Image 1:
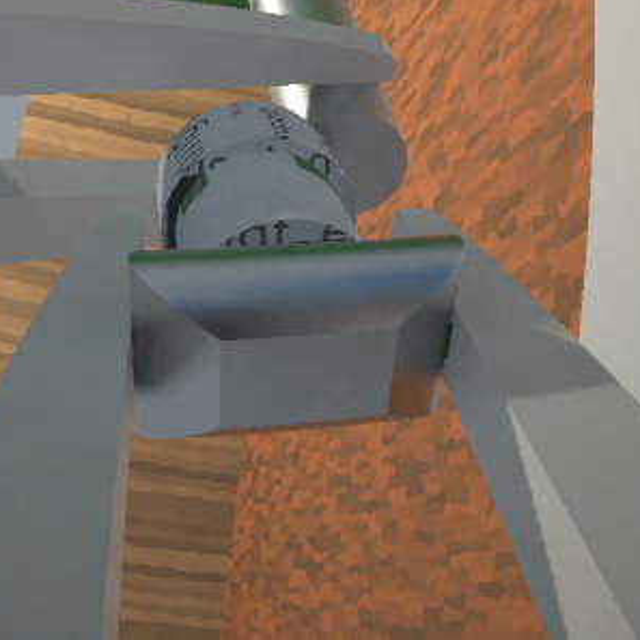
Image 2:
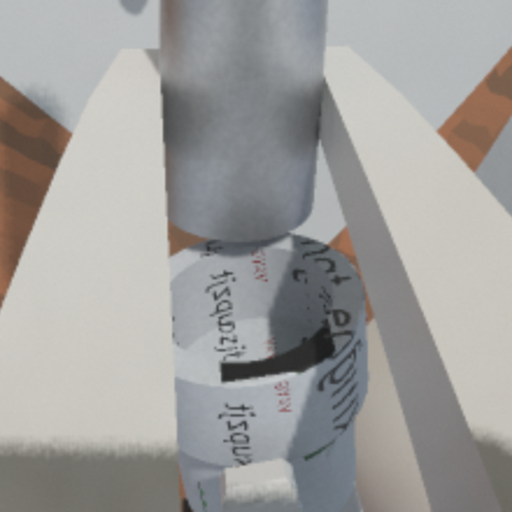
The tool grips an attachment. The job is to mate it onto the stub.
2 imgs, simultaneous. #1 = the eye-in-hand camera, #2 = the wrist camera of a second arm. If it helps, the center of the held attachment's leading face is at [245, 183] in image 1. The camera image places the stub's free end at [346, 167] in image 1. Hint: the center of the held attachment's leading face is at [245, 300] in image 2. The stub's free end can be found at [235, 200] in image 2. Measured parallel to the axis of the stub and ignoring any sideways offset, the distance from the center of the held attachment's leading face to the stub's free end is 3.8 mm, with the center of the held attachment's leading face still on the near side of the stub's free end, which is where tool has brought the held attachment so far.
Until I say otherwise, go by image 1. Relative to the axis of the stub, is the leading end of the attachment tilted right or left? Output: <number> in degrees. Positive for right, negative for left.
-6

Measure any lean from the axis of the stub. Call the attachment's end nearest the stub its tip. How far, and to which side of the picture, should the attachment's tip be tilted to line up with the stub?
6° to the right

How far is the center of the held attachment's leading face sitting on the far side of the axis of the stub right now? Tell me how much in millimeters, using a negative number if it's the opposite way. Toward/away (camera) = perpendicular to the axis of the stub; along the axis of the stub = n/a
-3

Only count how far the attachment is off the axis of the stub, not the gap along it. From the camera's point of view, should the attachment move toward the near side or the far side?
Toward the far side.

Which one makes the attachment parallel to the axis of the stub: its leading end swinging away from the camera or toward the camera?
toward

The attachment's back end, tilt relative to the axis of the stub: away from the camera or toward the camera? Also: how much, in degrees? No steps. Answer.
toward, 8°

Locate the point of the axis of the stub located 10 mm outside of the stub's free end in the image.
[358, 208]

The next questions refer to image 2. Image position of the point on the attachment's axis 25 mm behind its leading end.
[266, 447]

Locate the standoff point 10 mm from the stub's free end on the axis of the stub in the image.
[232, 269]

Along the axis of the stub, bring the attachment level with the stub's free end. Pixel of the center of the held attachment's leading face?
[247, 271]

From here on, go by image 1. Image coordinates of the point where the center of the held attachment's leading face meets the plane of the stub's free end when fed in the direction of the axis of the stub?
[244, 168]

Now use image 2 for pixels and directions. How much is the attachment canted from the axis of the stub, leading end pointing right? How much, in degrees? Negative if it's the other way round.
-9

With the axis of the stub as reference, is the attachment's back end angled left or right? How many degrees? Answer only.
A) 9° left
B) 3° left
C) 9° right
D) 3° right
C
